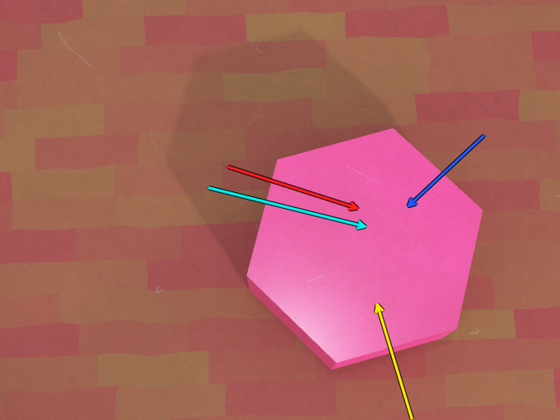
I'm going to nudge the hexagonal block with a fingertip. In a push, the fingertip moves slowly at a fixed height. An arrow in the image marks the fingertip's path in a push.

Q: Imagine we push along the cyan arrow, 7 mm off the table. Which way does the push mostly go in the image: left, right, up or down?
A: right

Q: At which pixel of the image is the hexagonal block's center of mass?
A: (361, 251)

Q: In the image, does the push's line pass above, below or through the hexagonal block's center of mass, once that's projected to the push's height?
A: Above it

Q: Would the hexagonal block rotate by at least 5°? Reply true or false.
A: true
